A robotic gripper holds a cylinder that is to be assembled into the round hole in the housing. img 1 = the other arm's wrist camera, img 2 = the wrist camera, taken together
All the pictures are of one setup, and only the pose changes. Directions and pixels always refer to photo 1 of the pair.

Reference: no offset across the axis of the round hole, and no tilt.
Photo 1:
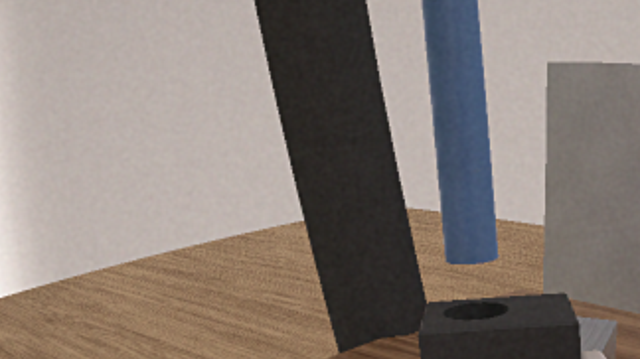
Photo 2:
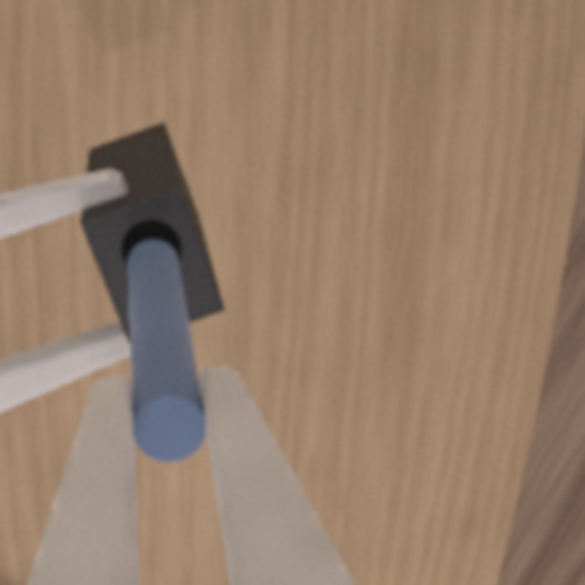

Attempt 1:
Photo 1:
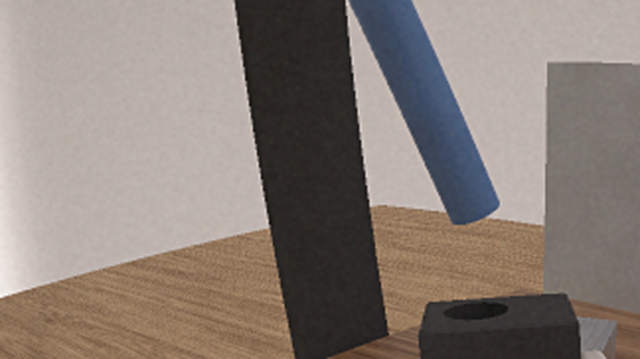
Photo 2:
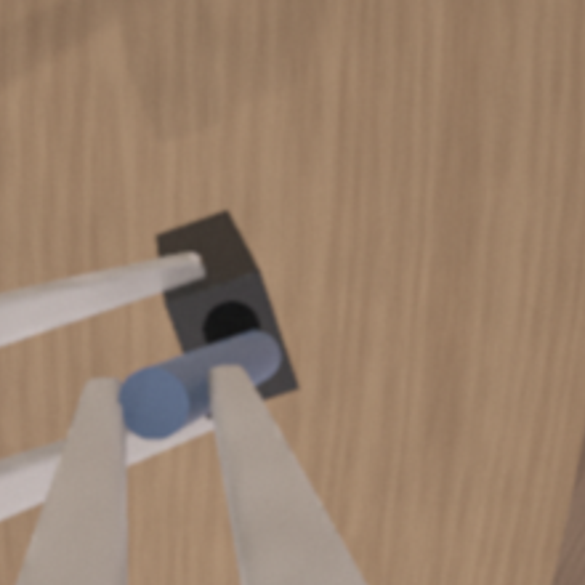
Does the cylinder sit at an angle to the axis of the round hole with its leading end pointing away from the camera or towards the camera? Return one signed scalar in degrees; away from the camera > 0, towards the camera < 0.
13
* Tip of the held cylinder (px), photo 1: [475, 211]
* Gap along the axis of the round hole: 19.2 mm
